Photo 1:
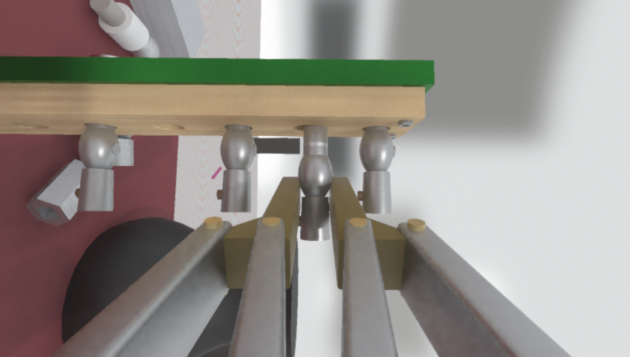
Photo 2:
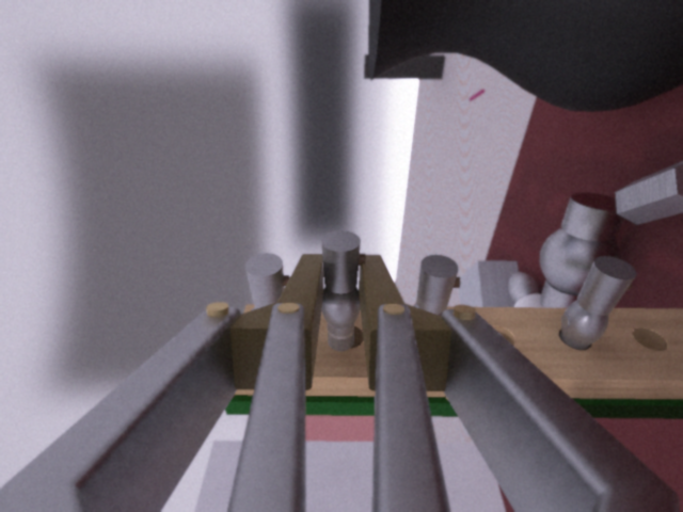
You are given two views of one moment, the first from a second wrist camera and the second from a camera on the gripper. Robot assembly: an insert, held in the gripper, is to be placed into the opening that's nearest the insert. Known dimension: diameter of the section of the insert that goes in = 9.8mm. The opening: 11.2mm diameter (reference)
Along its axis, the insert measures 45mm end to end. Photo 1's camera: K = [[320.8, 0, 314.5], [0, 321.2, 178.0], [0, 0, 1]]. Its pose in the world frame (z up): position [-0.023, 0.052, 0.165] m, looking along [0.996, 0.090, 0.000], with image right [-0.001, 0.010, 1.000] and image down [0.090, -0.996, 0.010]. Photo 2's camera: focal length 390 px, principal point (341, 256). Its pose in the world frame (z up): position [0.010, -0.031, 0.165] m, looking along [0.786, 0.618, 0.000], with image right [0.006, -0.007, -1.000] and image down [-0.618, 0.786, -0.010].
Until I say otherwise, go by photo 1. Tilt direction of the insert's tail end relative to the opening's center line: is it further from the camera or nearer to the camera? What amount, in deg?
Further, 3°
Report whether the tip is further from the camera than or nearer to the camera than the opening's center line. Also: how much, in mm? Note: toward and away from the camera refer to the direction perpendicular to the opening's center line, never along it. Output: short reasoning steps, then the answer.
Photo 1: tip at (315, 127), opening at (307, 128)
Photo 2: tip at (340, 341), opening at (349, 335)
Let g be the gap along the axis, d the offset away from photo 1's camera, and s the offset to the right in photo 1
s ≈ 3.3 mm
In photo 1 it looks -0.4 mm out along the axis: 0.97 g + 0.23 d = -0.4
In photo 2 it looks -2.3 mm out along the axis: 0.65 g + 0.76 d - 0.02 s = -2.3
Solving: g = 0.4 mm, d = -3.2 mm
Final answer: Nearer, 3.2 mm
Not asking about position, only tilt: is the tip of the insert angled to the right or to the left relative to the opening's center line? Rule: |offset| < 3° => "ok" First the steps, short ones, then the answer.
Tip at (315, 127)
30 mm back along its center line: (315, 201)
If it were straight, that would be at (314, 201)
The difference has a component of 0.5 px to the right
At about 2.49 px/mm, that's 0.5 / 2.49 = 0.2 mm
Its tail end leans asin(0.2 / 30) = 0° that way
Final answer: ok
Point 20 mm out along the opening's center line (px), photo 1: (306, 176)
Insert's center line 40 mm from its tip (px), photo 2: (341, 253)
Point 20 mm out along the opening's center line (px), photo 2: (350, 297)
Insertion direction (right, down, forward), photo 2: [-0.01, 0.79, 0.61]
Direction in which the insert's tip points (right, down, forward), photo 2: [0.00, 0.82, 0.57]
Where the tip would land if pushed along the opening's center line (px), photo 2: (340, 342)
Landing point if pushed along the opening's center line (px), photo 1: (315, 126)
